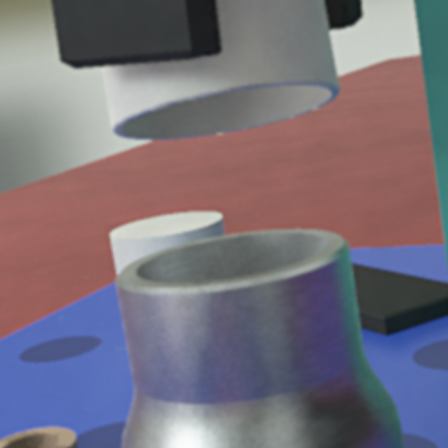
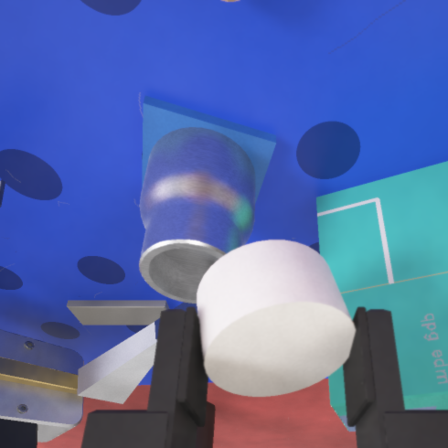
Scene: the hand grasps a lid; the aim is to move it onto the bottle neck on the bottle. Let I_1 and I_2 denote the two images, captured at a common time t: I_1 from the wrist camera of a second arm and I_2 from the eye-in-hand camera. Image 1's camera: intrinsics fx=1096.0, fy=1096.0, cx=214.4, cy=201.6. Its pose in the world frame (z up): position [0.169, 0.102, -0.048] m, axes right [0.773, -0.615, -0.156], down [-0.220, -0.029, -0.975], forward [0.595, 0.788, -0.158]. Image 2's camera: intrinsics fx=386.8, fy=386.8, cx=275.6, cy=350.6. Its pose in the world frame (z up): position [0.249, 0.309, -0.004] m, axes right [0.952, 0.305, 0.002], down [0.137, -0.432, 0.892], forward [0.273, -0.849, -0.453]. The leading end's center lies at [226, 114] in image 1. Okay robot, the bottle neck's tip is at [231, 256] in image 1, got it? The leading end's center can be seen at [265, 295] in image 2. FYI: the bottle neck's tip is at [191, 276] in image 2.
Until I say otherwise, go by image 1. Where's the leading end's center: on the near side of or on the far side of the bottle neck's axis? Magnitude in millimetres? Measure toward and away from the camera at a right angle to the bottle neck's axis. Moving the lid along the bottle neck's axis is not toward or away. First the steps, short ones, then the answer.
Image 1: leading end at [226, 114], bottle neck at [231, 256]
Image 2: leading end at [265, 295], bottle neck at [191, 276]
Let g be the gap along the axis, d the offset away from image 1's camera, and s the offset to the right in image 1
s ≈ 2.4 mm
In image 1 it looks 21.1 mm out along the axis: 0.98 g + 0.21 d = 21.1
In image 2 it looks 18.9 mm across the axis (right is positive): 0.65 d + 0.76 s = 18.9
Solving: g = 15.9 mm, d = 26.3 mm
So: 26.3 mm to the far side
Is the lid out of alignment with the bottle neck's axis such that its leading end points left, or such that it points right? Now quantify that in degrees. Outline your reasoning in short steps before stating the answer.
Leading end at [226, 114]
10 mm back along its center line: [215, 49]
If it were straight, that would be at [216, 47]
The difference has a component of 1.1 px left
At about 6.67 px/mm, that's 1.1 / 6.67 = 0.2 mm
Its rear end leans asin(0.2 / 10) = 1° that way, so its leading end points right
So: 1° right
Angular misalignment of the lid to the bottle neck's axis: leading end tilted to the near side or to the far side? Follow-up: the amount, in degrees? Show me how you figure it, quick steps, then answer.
If it were straight, the lid would be seen about 85° from end-on
It's seen about 100° from end-on
Its rear end leans 100 - 85 = 15° to the far side, so its leading end points to the near side
So: 15° to the near side
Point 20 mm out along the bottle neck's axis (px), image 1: [206, 102]
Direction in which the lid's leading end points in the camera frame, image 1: [0.17, 0.98, -0.10]
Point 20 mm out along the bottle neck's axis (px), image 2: [184, 334]
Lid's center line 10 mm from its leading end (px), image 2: [273, 325]
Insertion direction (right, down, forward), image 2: [0.00, -0.89, 0.45]
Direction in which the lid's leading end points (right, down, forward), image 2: [-0.21, -0.79, 0.58]
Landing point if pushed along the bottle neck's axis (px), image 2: [266, 247]
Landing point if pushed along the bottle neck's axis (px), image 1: [242, 217]
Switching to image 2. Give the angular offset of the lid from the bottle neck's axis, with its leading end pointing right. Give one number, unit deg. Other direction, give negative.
-10
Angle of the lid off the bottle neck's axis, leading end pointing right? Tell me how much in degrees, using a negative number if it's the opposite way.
-10
